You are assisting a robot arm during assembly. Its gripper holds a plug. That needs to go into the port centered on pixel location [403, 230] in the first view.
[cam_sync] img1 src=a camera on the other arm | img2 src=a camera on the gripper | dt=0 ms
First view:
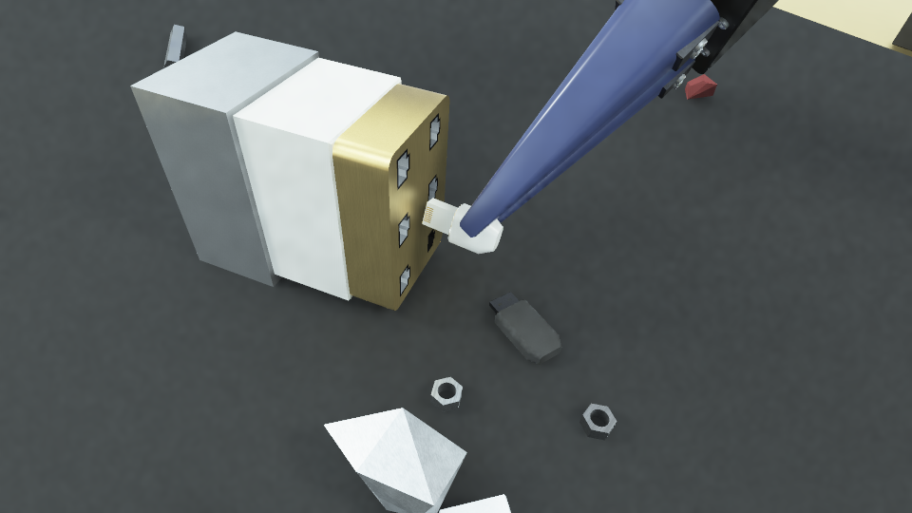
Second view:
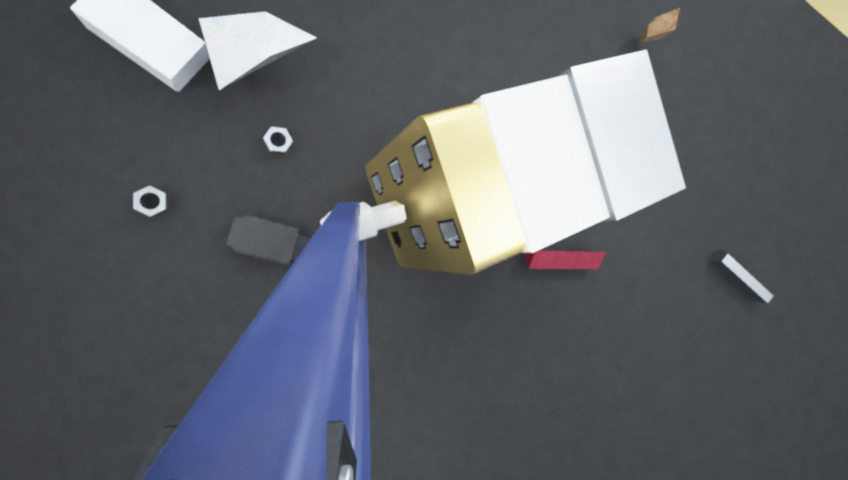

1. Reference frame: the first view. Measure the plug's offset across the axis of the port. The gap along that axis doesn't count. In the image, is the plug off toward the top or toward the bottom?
Top
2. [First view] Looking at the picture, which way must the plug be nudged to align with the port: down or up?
Down
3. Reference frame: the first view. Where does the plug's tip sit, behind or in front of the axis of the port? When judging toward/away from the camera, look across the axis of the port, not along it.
behind
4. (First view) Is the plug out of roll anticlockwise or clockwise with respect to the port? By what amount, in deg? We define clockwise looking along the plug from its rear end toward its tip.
16 degrees clockwise
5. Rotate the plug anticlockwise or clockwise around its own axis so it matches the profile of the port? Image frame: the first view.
anticlockwise
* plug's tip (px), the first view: (427, 210)
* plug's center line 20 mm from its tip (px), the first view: (465, 226)
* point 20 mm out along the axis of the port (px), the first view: (444, 243)
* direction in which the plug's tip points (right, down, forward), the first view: [-0.90, -0.38, 0.22]
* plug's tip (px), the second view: (400, 209)
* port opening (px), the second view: (395, 170)
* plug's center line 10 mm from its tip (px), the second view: (380, 215)
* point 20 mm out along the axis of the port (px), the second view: (355, 182)
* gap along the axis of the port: 3.6 mm
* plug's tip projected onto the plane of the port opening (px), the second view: (407, 207)
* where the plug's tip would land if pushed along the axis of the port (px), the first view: (420, 208)
